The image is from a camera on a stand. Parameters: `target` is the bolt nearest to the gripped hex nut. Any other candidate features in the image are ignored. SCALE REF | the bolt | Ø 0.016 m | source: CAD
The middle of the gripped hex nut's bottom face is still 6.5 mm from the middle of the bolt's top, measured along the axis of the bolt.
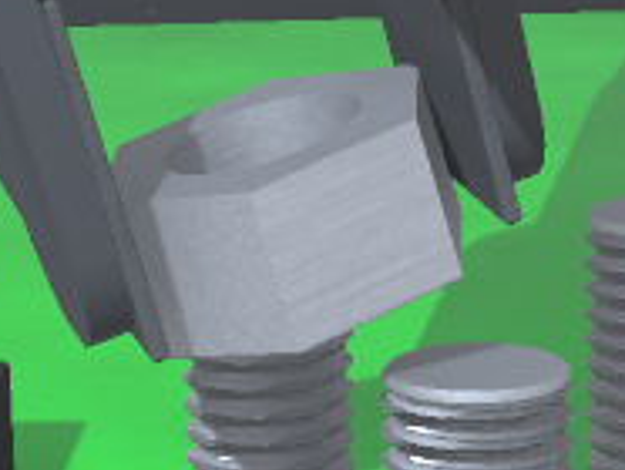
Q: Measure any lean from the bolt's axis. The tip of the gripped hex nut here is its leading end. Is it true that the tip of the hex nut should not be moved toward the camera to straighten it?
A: No
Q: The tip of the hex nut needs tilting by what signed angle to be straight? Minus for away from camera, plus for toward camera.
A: +5.8°
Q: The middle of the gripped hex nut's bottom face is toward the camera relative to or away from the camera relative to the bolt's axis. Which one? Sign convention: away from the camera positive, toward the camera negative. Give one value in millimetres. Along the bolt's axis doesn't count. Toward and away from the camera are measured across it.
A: 1.0
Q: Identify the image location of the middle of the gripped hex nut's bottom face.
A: [310, 287]
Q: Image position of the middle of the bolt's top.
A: [476, 366]
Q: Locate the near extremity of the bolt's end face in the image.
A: [479, 391]
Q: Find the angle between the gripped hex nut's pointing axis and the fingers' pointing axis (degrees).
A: 5.9 degrees
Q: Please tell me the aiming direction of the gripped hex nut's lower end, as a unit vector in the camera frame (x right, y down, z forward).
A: [0.28, 0.91, 0.32]
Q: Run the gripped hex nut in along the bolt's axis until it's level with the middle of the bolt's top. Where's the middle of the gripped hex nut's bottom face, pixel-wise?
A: [312, 365]
